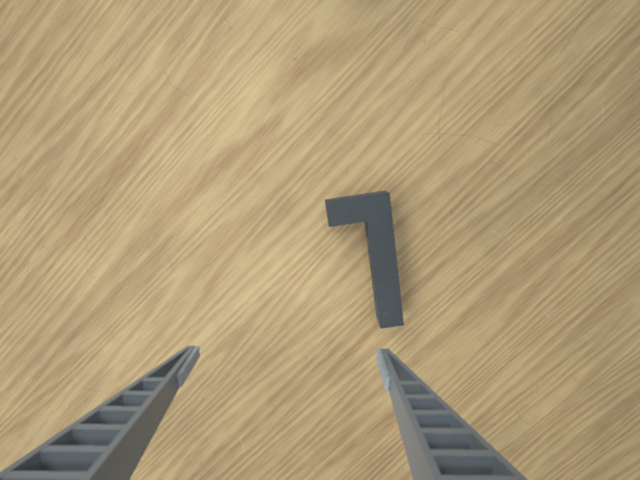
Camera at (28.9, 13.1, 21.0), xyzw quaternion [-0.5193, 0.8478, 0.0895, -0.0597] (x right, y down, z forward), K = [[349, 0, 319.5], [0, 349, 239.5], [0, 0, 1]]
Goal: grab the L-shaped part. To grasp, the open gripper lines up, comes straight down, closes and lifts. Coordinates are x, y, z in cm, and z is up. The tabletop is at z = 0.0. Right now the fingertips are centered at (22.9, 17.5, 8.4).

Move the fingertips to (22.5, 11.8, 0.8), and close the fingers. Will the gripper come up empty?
No.
